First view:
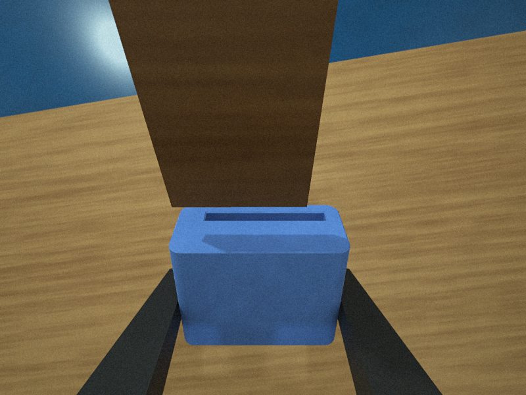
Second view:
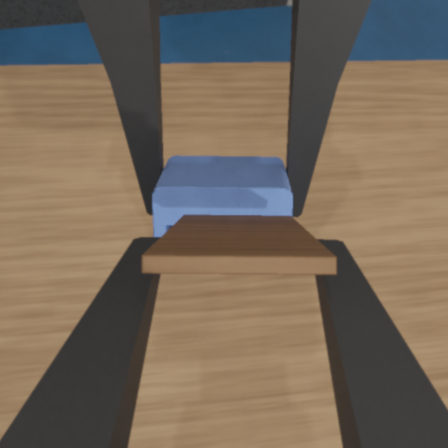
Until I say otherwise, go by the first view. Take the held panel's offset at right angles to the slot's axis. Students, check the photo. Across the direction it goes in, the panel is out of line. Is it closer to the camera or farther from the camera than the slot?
Closer
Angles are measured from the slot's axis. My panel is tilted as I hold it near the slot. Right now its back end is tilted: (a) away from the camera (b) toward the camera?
b
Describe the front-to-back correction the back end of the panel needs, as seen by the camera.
Leaning away from the camera
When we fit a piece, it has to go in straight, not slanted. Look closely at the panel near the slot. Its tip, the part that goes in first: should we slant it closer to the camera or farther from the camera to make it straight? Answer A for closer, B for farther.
A
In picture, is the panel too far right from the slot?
No
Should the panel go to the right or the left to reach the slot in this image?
The right
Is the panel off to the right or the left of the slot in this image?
The left
